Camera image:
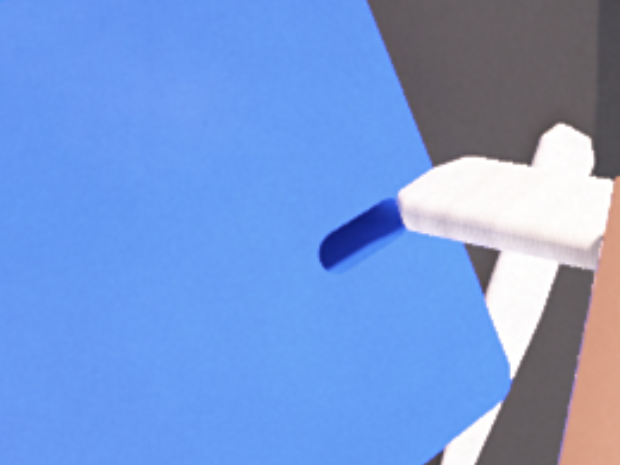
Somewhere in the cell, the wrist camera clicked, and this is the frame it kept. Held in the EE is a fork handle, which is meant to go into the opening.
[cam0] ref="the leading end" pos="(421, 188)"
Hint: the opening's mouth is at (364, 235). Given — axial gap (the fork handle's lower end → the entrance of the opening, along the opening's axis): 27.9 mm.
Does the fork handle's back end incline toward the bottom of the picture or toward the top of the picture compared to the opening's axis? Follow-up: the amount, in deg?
0.8° down
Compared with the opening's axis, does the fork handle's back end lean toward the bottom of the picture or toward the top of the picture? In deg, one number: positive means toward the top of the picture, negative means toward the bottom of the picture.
-0.8
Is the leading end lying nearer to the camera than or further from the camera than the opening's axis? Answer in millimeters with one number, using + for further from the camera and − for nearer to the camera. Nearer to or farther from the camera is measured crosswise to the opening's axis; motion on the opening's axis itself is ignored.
-11.7
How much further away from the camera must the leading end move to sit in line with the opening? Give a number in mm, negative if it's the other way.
11.7
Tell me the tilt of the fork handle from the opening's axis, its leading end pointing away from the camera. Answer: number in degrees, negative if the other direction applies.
-8.1
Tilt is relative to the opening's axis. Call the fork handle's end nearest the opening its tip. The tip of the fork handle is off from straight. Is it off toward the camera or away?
toward
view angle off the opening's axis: 33.8°
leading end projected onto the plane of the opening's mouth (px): (305, 169)
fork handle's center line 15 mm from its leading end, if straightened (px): (494, 201)
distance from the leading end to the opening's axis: 14.1 mm
